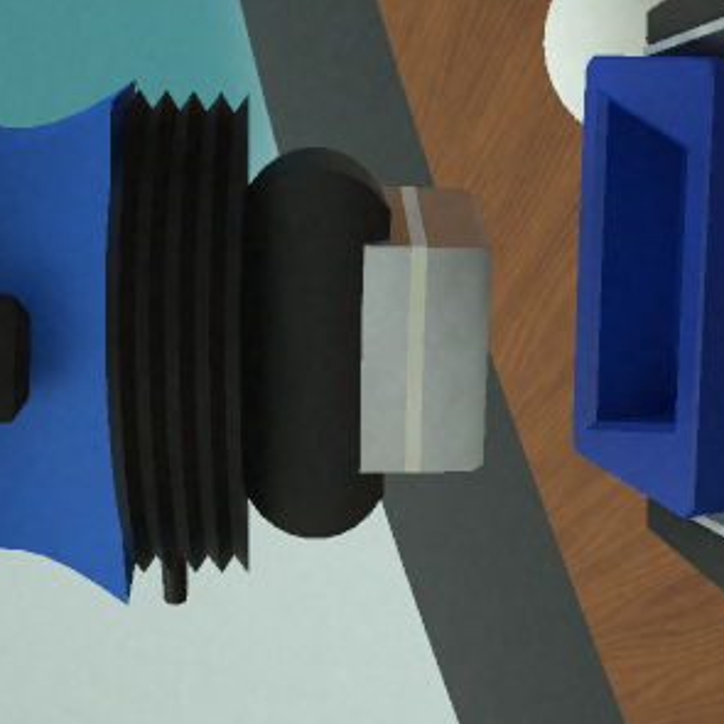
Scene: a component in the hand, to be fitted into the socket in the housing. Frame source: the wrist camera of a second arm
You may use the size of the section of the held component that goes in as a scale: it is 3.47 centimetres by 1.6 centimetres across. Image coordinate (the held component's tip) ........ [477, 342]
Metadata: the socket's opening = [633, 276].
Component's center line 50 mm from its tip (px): [63, 336]
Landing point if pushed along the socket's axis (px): [575, 336]

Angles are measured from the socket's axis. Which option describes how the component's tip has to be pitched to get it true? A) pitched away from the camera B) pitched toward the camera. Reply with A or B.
A

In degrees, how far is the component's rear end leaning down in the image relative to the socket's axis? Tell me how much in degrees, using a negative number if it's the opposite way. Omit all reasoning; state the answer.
-3

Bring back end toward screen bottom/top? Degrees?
Toward screen bottom, 3°

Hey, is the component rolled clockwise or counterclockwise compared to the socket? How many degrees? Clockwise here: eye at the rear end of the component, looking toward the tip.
Clockwise, 5°

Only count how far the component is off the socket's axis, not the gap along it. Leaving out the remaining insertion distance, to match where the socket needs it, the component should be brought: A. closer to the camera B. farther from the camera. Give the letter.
A
